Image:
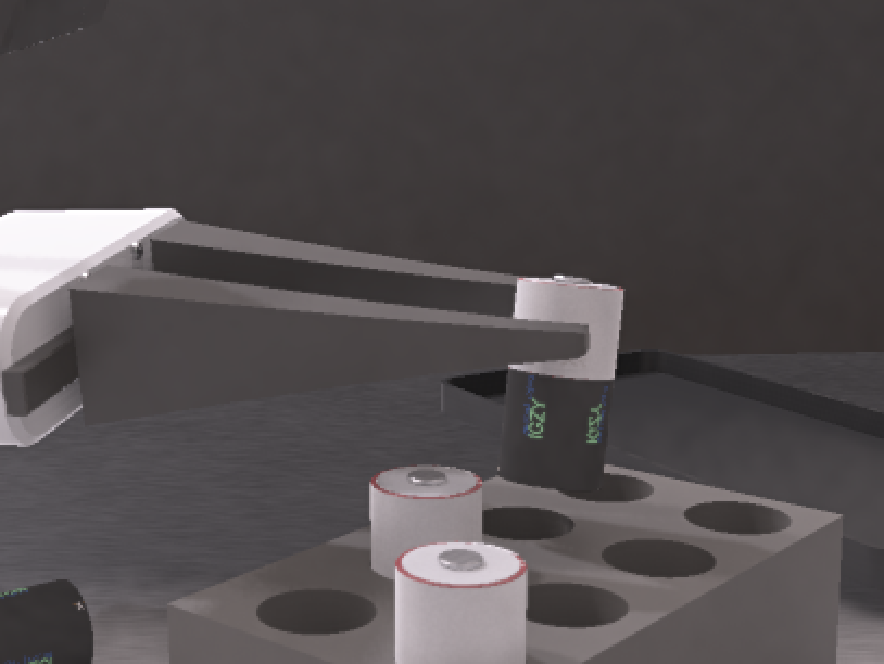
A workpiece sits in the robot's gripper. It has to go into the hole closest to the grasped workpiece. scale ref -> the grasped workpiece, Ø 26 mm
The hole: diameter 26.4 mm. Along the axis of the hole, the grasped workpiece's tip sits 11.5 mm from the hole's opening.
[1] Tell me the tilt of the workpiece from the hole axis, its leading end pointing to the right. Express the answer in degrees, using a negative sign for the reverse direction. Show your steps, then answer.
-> Leading end at (549, 481)
50 mm back along its center line: (570, 282)
If it were straight, that would be at (551, 284)
The difference has a component of 19.1 px to the right
At about 4.13 px/mm, that's 19.1 / 4.13 = 4.6 mm
Its rear end leans asin(4.6 / 50) = 5° that way, so its leading end points to the left
Final answer: -5
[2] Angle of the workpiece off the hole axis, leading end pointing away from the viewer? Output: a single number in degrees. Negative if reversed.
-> -8
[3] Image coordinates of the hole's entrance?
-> (521, 522)
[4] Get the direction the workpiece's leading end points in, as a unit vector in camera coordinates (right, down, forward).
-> [-0.10, 0.99, 0.06]
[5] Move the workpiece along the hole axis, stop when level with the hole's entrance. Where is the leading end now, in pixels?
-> (548, 525)
